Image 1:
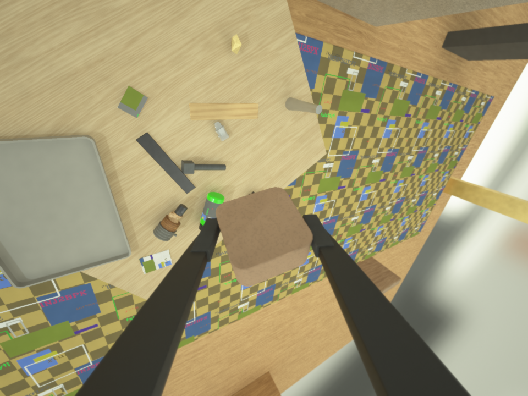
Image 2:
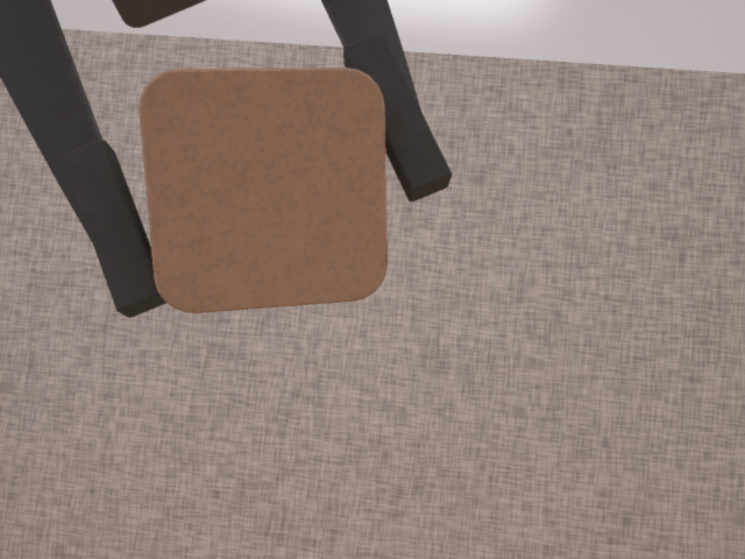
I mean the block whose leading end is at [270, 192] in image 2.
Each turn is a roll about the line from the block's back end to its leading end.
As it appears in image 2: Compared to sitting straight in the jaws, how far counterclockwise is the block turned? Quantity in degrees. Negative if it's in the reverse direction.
-19
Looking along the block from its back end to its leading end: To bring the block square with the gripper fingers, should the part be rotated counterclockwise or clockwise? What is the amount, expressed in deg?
Clockwise, 19°
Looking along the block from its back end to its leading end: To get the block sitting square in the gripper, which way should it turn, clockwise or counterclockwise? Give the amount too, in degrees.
Clockwise, 19°
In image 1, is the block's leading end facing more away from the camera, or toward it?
Away
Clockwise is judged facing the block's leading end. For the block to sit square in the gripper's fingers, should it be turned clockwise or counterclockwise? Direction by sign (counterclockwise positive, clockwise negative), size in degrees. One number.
19
